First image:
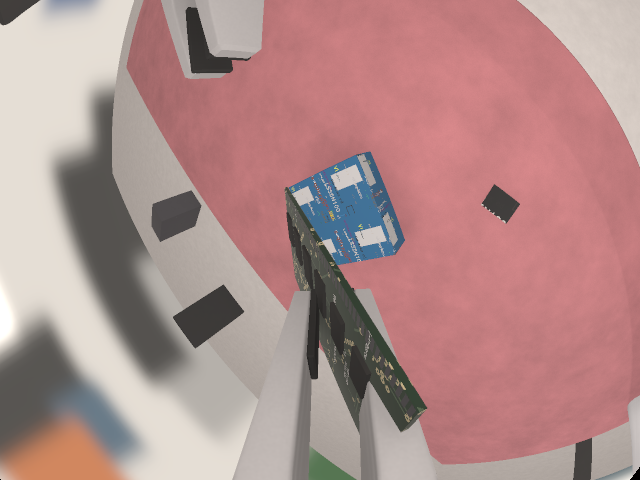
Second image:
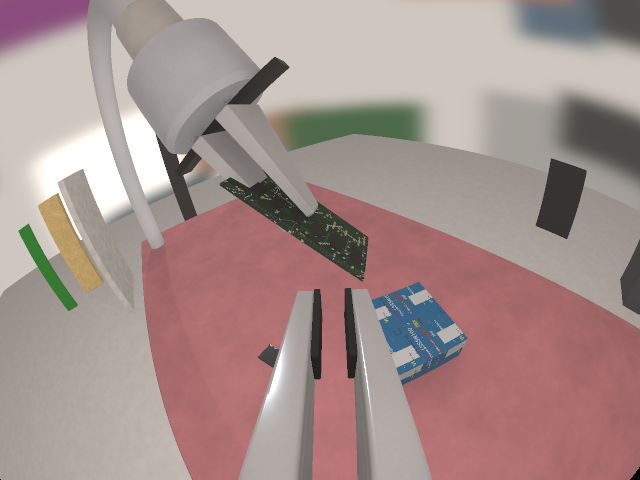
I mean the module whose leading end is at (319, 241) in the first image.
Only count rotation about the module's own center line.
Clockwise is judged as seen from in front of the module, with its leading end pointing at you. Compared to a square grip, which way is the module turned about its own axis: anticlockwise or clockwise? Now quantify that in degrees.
18.8° anticlockwise
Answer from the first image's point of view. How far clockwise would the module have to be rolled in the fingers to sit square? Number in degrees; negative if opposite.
18.8
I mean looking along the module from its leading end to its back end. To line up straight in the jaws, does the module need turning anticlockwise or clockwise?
clockwise
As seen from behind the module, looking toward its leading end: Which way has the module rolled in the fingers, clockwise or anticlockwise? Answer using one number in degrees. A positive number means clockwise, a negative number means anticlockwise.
18.8
